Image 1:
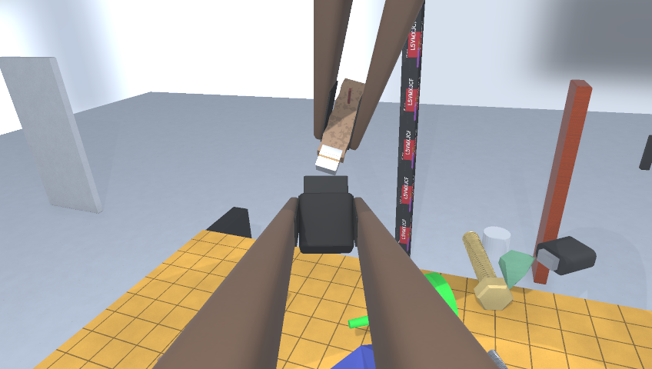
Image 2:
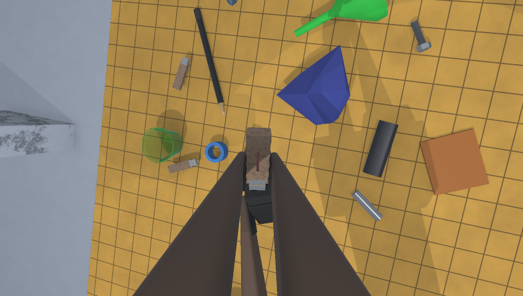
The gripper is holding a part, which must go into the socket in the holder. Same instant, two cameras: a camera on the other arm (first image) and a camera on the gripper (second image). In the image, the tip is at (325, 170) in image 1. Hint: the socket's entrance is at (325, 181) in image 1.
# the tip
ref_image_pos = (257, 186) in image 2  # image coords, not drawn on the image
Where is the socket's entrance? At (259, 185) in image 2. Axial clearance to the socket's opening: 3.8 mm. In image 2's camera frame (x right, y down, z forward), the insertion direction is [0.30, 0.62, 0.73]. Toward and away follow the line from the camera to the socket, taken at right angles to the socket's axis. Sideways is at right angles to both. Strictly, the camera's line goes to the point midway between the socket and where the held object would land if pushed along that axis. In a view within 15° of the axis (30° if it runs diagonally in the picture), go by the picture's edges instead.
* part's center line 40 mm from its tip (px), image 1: (355, 86)
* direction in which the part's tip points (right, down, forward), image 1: [-0.32, 0.90, -0.32]
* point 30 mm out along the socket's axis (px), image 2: (239, 151)
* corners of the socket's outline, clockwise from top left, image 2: (251, 182), (267, 180), (267, 188), (251, 191)
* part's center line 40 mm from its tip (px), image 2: (258, 133)
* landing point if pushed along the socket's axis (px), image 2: (259, 189)
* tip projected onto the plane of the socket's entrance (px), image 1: (325, 179)
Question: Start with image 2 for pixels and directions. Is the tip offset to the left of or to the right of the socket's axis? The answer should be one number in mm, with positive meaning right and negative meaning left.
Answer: -1.2
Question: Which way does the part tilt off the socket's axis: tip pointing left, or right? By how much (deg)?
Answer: left, 17.1 degrees
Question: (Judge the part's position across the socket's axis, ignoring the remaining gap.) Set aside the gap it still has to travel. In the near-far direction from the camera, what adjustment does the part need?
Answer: Move it farther from the camera.
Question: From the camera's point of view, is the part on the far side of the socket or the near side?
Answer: The near side
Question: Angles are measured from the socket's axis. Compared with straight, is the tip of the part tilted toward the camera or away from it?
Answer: The tip is tilted 8.4° away from the camera.
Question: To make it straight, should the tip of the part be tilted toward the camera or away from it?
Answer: The tip should be tilted 8.4° toward the camera.
